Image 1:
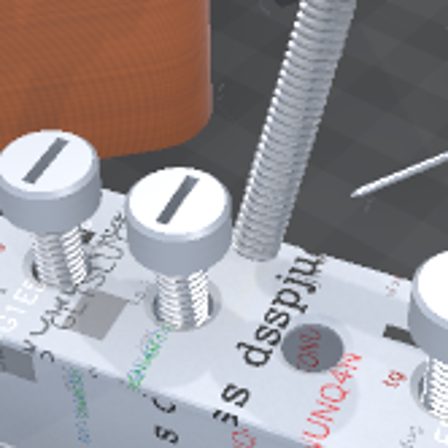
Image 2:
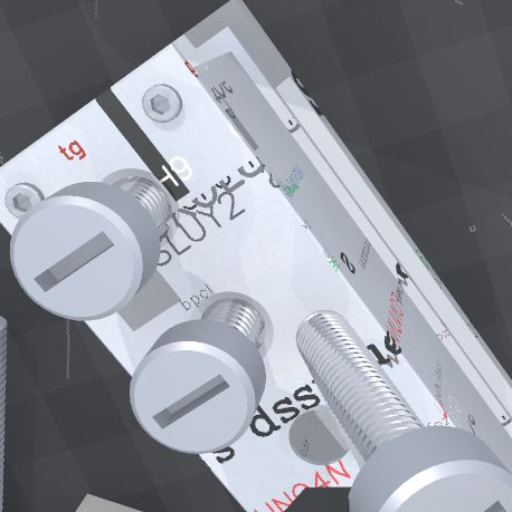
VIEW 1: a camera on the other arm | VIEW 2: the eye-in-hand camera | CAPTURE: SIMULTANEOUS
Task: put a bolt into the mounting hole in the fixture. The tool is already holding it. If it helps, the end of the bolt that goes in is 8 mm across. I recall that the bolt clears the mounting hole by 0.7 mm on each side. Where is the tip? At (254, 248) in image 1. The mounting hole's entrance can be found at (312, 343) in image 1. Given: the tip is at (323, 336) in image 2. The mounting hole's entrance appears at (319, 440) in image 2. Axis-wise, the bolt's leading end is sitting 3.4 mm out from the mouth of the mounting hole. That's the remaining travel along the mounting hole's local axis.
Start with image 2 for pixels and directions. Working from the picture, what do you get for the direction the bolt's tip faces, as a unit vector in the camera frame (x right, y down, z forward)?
[-0.32, -0.24, 0.92]
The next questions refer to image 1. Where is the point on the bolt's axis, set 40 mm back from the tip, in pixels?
(324, 16)
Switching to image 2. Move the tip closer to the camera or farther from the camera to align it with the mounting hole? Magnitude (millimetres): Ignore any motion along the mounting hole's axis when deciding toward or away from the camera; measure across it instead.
farther, 18.2 mm
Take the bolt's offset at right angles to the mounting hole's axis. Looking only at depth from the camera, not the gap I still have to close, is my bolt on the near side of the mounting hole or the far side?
It's on the near side.
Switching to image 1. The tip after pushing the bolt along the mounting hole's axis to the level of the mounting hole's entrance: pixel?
(253, 263)
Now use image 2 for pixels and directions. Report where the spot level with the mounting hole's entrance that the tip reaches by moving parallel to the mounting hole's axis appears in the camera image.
(326, 326)
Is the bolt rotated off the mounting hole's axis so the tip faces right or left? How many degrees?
left, 17°
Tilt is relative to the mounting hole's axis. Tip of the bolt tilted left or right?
Left
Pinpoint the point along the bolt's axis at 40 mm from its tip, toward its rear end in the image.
(406, 470)
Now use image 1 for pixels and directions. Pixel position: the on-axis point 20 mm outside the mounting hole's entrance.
(318, 249)
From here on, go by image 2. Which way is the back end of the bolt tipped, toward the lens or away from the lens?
Toward the lens
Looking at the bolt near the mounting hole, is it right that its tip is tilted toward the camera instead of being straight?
No
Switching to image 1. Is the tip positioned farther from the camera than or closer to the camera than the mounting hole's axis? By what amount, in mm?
farther, 16.0 mm
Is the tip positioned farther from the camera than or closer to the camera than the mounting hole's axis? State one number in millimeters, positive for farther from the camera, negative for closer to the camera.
+16.0
